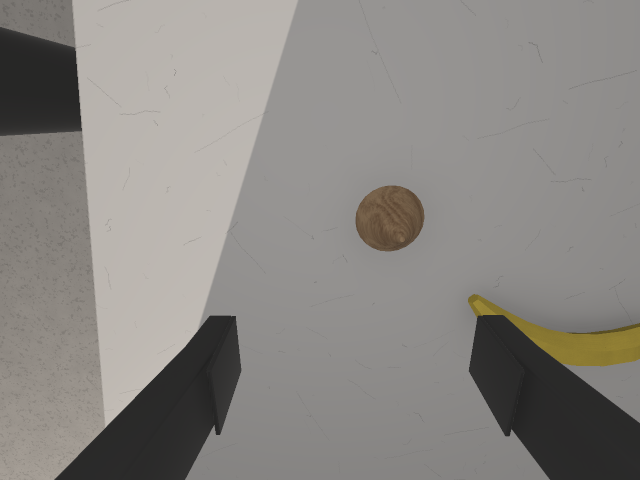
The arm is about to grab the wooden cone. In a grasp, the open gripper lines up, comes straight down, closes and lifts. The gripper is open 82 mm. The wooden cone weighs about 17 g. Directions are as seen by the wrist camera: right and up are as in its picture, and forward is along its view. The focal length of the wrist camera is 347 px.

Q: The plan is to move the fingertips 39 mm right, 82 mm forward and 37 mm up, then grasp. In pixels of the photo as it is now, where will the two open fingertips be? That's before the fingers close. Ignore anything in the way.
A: (337, 239) and (477, 239)

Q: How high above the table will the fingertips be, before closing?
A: 46 mm

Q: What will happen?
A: The fingers miss it, and close on air.
